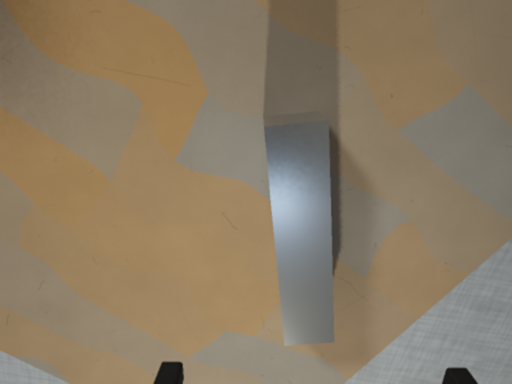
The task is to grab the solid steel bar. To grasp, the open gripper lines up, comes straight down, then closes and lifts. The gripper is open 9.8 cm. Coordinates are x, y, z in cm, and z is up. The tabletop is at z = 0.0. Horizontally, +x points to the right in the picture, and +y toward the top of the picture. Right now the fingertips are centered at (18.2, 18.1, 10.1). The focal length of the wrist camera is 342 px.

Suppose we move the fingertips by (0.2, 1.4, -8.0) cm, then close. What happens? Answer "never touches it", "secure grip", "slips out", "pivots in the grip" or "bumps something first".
secure grip

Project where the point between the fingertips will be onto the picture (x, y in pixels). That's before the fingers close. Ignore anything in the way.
(298, 238)

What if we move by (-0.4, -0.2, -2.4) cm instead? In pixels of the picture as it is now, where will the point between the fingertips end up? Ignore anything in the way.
(295, 330)

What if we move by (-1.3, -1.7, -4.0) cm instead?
(274, 330)
